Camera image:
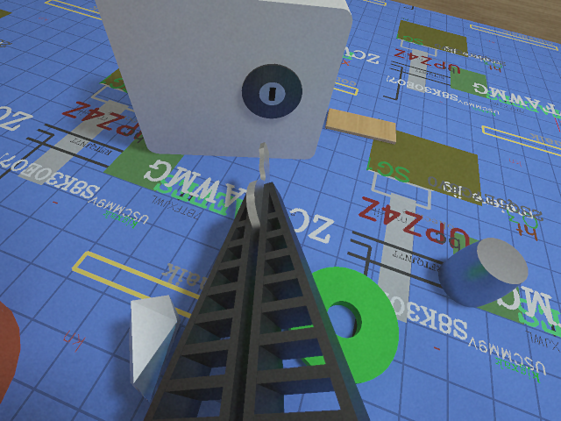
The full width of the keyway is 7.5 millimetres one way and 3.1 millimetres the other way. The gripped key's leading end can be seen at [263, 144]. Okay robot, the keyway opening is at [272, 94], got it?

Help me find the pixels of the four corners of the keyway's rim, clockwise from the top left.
[269, 87], [276, 87], [274, 100], [268, 100]

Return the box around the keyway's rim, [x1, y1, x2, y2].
[268, 87, 276, 100]

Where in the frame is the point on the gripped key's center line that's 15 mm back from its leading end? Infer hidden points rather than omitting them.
[264, 167]

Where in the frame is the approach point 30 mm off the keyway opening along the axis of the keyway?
[274, 136]

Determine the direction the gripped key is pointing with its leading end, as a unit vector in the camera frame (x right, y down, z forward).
[-0.04, -0.83, 0.56]

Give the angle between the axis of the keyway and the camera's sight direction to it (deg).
34.6°

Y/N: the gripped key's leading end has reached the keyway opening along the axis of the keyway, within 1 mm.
No

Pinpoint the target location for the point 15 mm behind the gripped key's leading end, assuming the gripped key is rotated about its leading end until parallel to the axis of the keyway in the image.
[264, 167]

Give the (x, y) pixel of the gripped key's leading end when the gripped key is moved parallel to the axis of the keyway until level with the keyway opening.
[262, 114]

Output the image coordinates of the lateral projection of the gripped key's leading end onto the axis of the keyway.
[273, 123]

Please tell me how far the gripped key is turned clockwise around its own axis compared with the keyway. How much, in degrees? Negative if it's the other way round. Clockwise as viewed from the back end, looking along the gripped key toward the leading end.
-28.7

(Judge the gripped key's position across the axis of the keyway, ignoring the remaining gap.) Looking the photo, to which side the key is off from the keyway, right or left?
Left

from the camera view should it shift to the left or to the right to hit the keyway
to the right

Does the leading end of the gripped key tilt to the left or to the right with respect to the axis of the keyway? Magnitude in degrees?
Right, 0.2°

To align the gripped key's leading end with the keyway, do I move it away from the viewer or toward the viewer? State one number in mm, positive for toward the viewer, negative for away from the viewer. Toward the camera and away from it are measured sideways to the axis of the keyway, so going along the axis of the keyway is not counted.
12.2

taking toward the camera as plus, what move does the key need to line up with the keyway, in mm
+12.2 mm
